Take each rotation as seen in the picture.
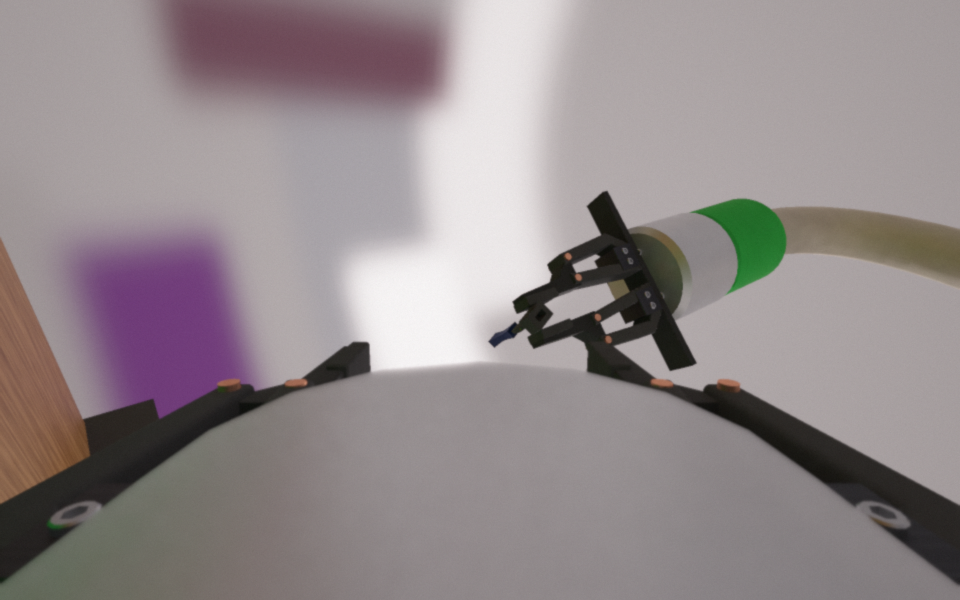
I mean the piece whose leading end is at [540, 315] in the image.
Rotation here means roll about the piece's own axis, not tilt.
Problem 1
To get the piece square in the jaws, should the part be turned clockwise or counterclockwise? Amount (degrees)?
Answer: Clockwise, 26°
